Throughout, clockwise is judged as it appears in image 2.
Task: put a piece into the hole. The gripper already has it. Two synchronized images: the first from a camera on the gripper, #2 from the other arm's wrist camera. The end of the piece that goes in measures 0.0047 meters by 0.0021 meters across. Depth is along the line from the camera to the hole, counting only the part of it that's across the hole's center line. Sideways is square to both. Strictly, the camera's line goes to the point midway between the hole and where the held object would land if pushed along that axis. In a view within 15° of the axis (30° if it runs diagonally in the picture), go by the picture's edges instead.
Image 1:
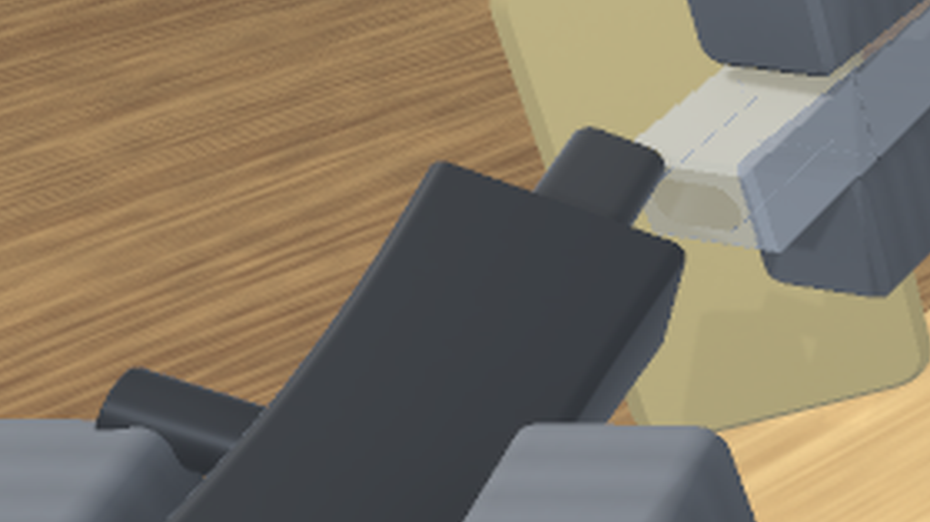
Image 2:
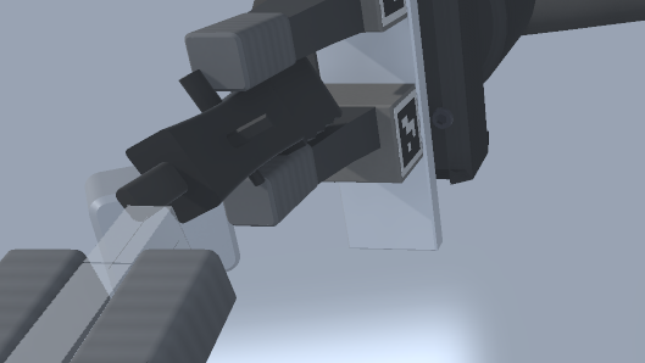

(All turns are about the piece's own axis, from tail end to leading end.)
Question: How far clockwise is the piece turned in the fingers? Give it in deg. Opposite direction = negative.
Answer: -26.4

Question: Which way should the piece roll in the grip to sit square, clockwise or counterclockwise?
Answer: clockwise
